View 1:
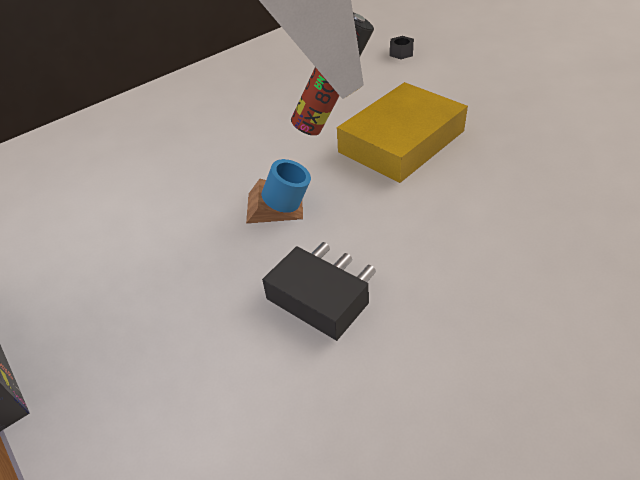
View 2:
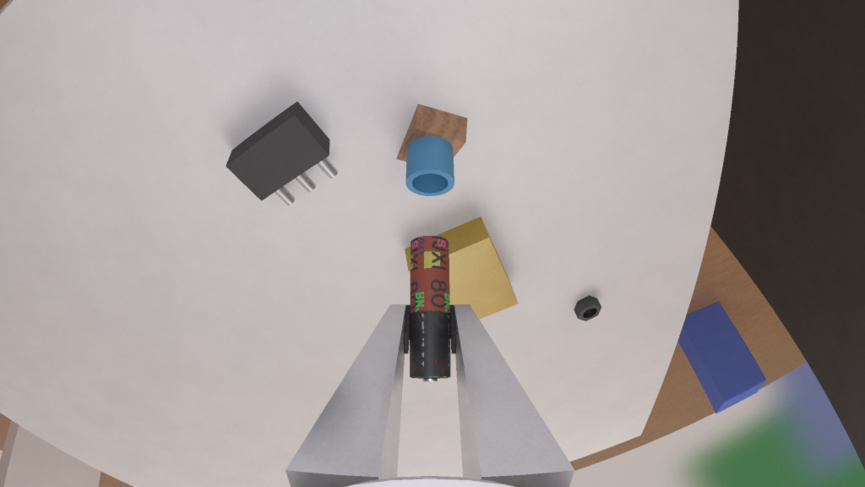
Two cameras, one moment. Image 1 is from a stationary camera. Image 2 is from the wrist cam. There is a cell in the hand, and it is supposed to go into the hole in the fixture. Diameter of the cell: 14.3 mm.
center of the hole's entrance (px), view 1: (291, 172)
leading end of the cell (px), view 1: (305, 125)
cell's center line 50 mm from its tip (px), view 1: (358, 19)
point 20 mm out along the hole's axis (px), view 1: (304, 139)
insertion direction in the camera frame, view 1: [-0.34, 0.67, 0.66]
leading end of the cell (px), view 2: (429, 241)
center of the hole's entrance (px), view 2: (430, 183)
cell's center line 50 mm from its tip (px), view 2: (430, 378)
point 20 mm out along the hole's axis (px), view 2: (430, 227)
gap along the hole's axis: 0.0274 m
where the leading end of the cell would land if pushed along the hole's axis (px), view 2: (429, 180)
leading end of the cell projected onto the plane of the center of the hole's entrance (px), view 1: (286, 173)

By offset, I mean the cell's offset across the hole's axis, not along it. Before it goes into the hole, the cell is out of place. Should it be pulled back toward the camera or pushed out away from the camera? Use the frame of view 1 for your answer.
Pushed out

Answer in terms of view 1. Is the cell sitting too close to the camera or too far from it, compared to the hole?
Too close

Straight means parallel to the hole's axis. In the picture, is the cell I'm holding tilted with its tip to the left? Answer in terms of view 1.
Yes

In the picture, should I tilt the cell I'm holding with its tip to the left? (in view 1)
No

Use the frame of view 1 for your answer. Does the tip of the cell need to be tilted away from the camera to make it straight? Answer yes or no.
yes

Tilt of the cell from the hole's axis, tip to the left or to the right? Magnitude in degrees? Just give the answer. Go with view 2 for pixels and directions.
0°

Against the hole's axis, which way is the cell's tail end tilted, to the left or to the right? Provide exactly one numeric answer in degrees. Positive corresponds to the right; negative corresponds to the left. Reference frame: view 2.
0
